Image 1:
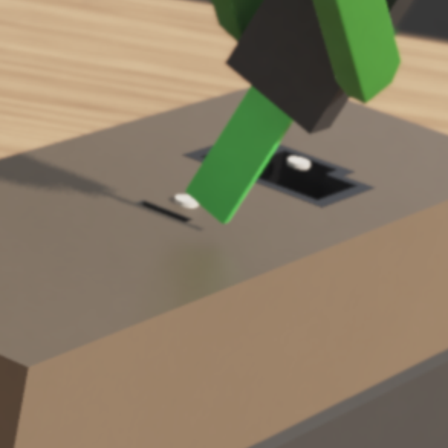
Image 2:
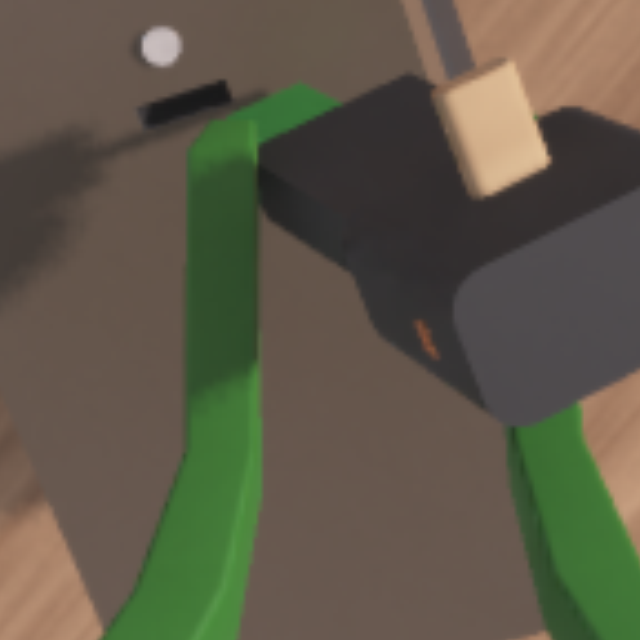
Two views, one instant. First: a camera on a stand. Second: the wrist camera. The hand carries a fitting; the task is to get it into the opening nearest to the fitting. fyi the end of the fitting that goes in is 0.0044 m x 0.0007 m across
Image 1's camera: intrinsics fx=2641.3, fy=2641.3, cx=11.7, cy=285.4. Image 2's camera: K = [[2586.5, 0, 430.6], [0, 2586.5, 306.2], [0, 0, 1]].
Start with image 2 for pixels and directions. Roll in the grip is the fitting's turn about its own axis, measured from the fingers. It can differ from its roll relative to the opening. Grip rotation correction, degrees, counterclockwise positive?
-20°
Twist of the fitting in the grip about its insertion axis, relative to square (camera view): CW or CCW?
CCW
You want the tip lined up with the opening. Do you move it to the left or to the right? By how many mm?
left, 4.2 mm
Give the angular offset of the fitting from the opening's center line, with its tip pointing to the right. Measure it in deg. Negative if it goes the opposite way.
-18
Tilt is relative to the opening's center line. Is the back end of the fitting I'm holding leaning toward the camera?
Yes.
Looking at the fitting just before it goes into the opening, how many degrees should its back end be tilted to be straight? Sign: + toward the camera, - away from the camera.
-11°
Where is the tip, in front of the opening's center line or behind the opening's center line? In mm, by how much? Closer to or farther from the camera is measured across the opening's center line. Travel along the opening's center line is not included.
in front, 1.2 mm
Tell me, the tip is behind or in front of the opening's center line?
in front
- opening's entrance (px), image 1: (163, 210)
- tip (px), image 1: (205, 207)
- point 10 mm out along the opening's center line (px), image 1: (185, 97)
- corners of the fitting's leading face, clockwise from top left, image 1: (184, 191), (188, 190), (227, 223), (223, 225)
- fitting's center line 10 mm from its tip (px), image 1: (266, 112)
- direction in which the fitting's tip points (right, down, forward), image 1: [-0.45, 0.75, 0.49]
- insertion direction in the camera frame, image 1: [-0.16, 0.92, 0.36]
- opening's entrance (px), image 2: (184, 104)
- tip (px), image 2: (264, 105)
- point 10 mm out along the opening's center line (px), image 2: (173, 169)
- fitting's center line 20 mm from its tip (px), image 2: (396, 176)
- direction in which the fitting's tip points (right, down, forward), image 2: [-0.36, -0.23, 0.90]
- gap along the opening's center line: 1.9 mm
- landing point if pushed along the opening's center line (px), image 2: (265, 94)
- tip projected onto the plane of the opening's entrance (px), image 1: (201, 229)
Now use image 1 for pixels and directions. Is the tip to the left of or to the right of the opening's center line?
right
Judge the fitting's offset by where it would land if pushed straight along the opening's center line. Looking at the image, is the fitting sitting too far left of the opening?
No
